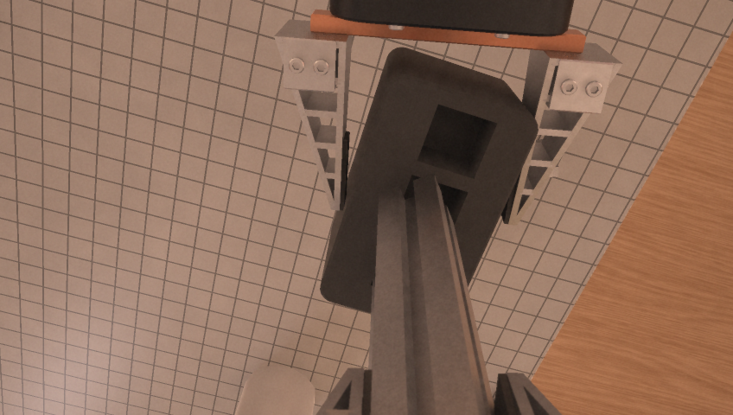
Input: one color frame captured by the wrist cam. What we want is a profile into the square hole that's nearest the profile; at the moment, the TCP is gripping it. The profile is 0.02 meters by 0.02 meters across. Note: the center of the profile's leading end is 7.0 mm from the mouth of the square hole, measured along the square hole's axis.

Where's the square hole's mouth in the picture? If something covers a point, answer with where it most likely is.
x=429, y=209

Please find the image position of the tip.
x=416, y=208

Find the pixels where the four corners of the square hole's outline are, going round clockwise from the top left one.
x=411, y=174, x=468, y=192, x=447, y=242, x=392, y=226

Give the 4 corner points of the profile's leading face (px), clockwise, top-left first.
x=378, y=193, x=433, y=173, x=453, y=222, x=400, y=241

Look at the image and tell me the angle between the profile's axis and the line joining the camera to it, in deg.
25°

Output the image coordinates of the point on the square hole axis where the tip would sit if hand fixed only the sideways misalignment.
x=431, y=217

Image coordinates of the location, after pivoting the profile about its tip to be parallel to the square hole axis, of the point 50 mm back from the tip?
x=424, y=284

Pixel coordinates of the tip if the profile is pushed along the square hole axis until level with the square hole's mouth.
x=415, y=200

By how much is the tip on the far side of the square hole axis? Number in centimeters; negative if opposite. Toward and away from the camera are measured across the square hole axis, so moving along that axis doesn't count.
-0.44

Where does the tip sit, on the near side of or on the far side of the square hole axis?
near side

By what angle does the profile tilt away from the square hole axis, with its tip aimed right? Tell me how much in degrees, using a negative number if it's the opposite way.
0

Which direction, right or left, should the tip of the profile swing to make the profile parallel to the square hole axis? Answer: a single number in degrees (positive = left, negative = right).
0

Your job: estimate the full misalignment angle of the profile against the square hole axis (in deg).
0°
